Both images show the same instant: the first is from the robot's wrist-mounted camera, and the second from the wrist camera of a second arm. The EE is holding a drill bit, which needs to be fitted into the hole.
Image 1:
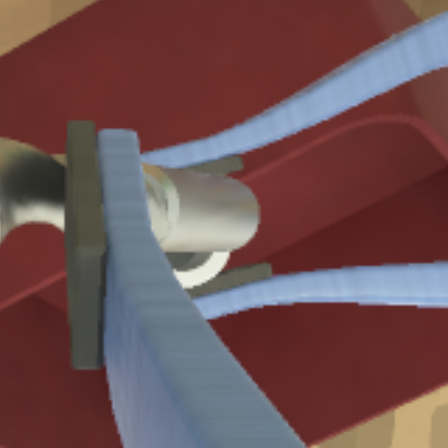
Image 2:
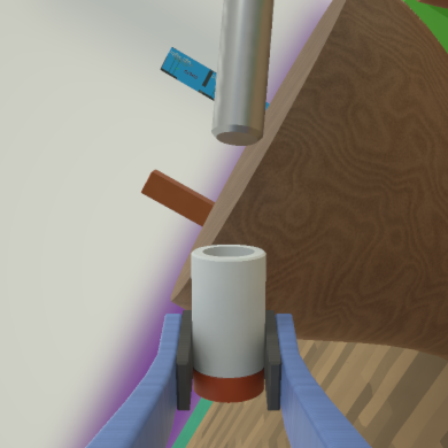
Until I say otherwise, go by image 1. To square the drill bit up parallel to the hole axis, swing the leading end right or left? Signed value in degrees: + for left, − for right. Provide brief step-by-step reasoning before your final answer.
Leading end at [225, 214]
50 mm back along its center line: [107, 204]
If it were straight, that would be at [292, 200]
The difference has a component of 180.6 px left
At about 9.79 px/mm, that's 180.6 / 9.79 = 18.4 mm
Its rear end leans asin(18.4 / 50) = 22° that way, so its leading end points right
Answer: 22
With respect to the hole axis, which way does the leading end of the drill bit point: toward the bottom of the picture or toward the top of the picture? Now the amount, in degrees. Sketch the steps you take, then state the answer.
Leading end at [225, 214]
50 mm back along its center line: [107, 204]
If it were straight, that would be at [292, 200]
The difference has a component of 2.5 px toward the bottom of the picture
At about 9.91 px/mm, that's 2.5 / 9.91 = 0.3 mm
Its rear end leans asin(0.3 / 50) = 0° that way
Answer: 0 degrees
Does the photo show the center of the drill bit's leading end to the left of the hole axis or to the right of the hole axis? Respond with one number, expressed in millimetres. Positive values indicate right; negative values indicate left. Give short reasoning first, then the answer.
Leading end at [225, 214], hole at [182, 235]
Gap along the axis ≈ 22.0 mm
Pushed straight in, it lands at [204, 218]
Its miss has a component of 22.8 px right
Scale that way ≈ 6.88 px/mm
Offset = 22.8 / 6.88 = 3.3 mm
Answer: 3.3
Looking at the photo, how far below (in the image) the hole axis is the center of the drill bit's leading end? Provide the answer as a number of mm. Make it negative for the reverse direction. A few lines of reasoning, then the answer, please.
Leading end at [225, 214], hole at [182, 235]
Gap along the axis ≈ 22.0 mm
Pushed straight in, it lands at [204, 218]
Its miss has a component of 16.9 px toward the top of the picture
Scale that way ≈ 6.98 px/mm
Offset = 16.9 / 6.98 = 2.4 mm
Answer: -2.4
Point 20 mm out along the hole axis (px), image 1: [198, 233]
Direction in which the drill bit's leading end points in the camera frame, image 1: [0.35, 0.16, 0.92]
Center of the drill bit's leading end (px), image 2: [236, 139]
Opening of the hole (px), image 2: [228, 251]
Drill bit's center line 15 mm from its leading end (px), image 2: [243, 62]
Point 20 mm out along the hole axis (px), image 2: [228, 148]
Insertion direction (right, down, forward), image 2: [0.00, 0.97, 0.23]
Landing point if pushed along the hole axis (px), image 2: [236, 255]
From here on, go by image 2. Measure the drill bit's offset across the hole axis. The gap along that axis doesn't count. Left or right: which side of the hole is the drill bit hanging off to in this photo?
right
